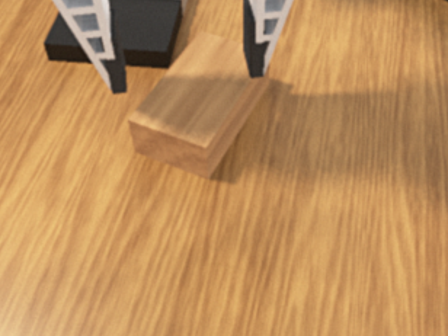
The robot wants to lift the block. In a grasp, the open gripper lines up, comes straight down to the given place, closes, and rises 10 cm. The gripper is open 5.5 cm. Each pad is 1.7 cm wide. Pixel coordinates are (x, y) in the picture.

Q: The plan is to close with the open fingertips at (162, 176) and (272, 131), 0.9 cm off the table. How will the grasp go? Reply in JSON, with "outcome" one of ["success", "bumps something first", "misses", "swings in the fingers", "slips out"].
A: {"outcome": "slips out"}
